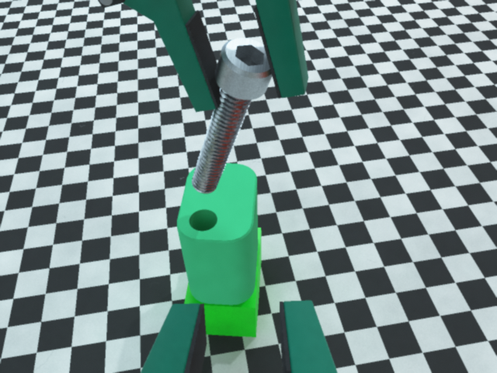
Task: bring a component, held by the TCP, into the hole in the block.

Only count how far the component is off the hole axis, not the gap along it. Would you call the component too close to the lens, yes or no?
No
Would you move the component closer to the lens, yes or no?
Yes
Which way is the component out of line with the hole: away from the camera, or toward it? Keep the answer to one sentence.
It is out of line away from the camera.
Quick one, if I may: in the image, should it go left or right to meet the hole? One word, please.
left
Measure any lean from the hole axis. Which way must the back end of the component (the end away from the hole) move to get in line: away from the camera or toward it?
Away from the camera
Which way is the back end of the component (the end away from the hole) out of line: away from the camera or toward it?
Toward it
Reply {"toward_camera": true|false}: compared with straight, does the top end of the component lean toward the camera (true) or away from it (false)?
{"toward_camera": true}
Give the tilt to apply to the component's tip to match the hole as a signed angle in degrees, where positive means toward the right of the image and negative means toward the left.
+15°
